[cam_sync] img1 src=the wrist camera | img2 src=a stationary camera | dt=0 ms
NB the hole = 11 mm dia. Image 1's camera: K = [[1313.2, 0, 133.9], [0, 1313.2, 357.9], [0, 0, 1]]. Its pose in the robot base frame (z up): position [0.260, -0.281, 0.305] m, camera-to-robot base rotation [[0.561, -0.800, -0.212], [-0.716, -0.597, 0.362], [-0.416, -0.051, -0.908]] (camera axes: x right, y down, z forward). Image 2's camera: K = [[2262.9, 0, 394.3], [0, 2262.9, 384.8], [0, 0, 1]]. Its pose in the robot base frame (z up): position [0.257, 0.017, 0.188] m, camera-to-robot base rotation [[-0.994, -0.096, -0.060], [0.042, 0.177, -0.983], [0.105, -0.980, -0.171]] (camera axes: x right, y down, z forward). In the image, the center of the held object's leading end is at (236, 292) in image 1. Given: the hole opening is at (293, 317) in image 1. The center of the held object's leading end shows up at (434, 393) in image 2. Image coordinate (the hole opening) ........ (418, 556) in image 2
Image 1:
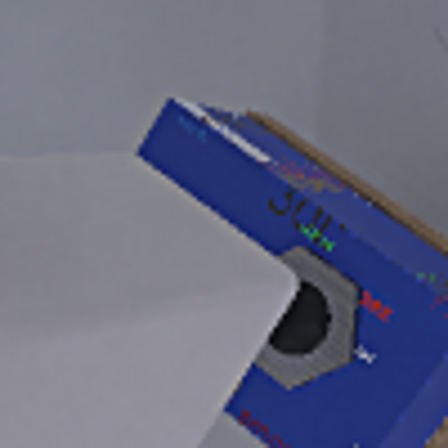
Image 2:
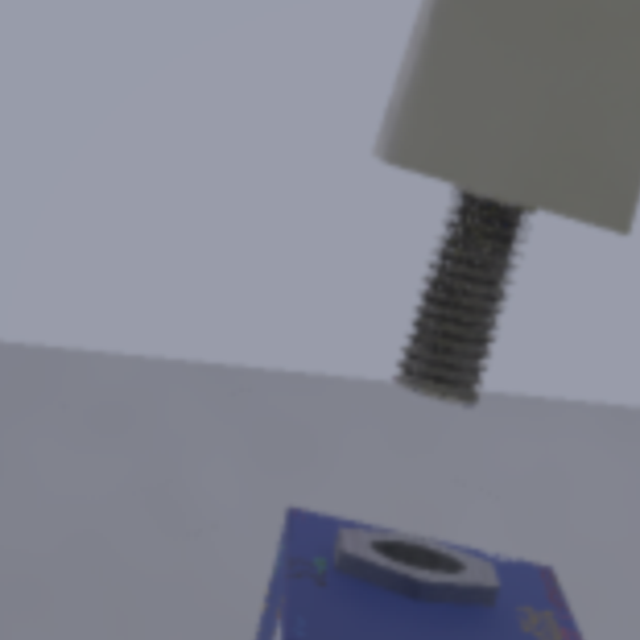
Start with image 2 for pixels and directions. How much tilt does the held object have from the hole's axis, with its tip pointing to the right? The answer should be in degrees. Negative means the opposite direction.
-3
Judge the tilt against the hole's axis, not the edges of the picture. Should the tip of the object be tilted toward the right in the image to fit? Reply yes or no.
yes
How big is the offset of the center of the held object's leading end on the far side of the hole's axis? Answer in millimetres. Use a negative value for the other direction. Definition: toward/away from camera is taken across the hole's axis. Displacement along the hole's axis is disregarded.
-2.8
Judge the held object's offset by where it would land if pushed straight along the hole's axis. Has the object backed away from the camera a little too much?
No
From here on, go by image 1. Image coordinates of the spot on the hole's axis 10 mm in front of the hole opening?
(265, 320)
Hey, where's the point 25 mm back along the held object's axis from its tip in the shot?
(143, 309)
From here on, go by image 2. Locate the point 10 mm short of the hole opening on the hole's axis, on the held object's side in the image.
(440, 470)
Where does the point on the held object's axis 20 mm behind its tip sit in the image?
(488, 216)
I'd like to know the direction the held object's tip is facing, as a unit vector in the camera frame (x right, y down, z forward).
[-0.29, 0.95, 0.12]
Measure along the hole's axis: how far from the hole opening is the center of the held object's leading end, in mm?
18.7 mm
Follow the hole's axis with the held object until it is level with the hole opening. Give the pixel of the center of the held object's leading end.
(393, 556)
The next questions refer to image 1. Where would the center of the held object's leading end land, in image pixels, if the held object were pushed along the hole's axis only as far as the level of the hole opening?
(291, 290)
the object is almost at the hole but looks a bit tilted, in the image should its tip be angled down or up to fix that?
its tip should be angled down.
